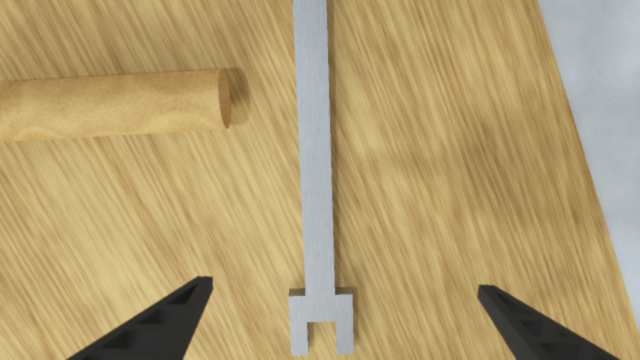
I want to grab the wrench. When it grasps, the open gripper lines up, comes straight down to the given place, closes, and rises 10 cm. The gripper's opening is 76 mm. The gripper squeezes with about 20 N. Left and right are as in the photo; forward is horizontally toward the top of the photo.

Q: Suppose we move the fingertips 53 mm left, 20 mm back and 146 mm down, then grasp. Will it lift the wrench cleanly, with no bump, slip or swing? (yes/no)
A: no

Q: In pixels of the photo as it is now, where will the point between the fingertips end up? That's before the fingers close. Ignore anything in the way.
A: (242, 206)

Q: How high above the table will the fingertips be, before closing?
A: 6 mm

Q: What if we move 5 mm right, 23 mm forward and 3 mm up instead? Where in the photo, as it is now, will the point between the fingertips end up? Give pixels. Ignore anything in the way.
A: (364, 213)
